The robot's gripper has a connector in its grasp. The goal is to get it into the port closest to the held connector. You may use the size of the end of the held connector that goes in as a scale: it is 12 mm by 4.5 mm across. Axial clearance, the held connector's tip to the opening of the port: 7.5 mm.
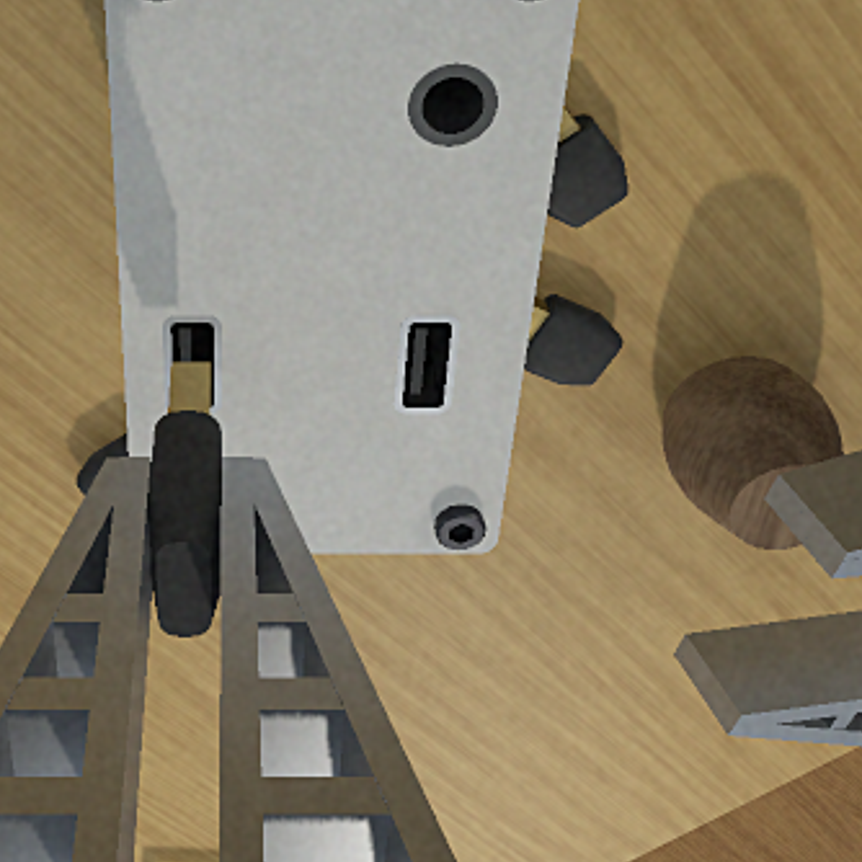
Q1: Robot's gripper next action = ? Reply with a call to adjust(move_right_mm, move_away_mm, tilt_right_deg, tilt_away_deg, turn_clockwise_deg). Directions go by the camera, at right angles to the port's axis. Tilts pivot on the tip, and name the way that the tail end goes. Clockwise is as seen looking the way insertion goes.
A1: adjust(0.0, 0.1, 0, 0, 0)
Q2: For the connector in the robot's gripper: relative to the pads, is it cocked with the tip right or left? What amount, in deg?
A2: 0 degrees
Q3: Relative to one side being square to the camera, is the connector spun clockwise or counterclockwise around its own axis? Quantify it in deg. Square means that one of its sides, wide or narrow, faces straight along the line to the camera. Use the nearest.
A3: Counterclockwise, 3 degrees
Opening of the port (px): [193, 366]
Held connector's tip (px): [191, 403]
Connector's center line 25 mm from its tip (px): [185, 557]
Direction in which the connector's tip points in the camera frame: [0.00, -0.51, 0.86]
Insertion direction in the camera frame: [0.00, -0.51, 0.86]
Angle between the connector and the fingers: 0 degrees
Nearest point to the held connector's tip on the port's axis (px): [191, 403]
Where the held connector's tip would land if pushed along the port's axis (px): [193, 365]
